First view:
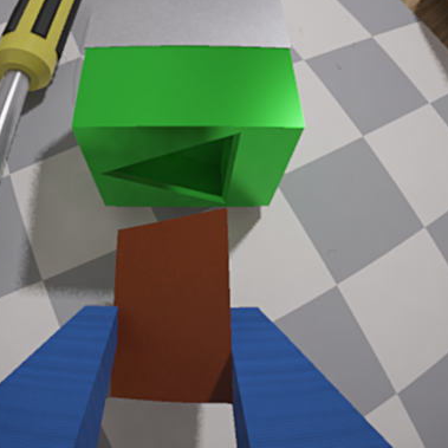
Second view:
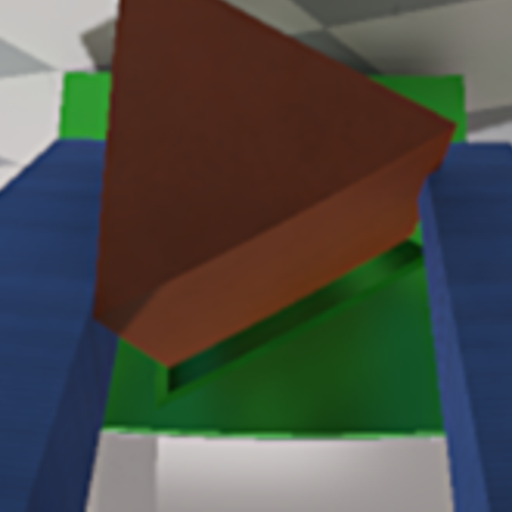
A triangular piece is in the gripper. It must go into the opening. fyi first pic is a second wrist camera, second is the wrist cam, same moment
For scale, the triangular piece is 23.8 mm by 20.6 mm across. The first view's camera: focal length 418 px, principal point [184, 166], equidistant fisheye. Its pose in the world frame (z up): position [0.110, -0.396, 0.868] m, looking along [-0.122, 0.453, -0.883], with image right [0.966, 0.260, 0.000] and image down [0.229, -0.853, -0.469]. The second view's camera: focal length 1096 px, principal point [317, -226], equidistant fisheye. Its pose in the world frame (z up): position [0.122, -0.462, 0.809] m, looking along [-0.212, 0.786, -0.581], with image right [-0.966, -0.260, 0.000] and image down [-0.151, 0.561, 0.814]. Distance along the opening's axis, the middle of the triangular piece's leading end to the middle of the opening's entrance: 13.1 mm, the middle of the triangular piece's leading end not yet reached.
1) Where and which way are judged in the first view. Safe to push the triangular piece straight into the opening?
Yes. It's lined up and straight, so slide it straight in.
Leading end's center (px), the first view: [186, 230]
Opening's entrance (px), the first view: [187, 173]
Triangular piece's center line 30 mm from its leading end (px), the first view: [186, 385]
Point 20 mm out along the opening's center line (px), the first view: [188, 265]
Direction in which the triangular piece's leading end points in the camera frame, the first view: [0.00, -0.88, 0.47]
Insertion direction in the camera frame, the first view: [0.00, -0.88, 0.47]
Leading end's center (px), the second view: [253, 235]
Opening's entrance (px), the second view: [258, 250]
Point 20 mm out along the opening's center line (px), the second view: [245, 205]
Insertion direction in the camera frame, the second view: [0.00, 0.58, 0.81]
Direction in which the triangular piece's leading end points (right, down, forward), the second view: [0.00, 0.58, 0.81]
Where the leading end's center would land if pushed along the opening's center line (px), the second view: [260, 261]
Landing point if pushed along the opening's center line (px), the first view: [186, 171]
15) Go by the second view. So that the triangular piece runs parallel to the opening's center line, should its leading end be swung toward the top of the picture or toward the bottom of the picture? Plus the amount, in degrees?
0°
